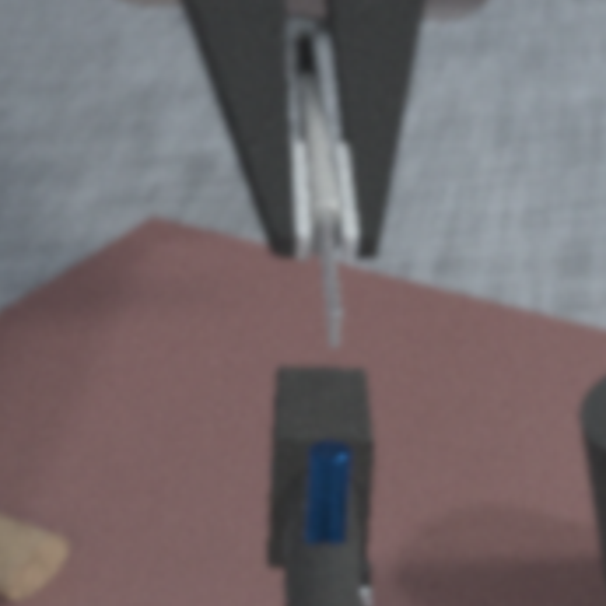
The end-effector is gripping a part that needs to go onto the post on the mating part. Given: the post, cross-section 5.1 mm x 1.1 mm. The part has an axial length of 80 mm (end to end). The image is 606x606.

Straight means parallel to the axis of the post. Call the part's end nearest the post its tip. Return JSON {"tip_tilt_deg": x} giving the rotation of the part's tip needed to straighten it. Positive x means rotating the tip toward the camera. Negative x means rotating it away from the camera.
{"tip_tilt_deg": 6}
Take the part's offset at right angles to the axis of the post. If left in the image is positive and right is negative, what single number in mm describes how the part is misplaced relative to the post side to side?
+3.2 mm
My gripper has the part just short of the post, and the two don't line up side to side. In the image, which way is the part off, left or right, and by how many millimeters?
Left, 3.2 mm
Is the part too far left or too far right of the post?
left
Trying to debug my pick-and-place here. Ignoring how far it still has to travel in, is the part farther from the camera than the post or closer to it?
Closer
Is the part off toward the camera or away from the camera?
toward the camera
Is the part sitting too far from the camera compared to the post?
No
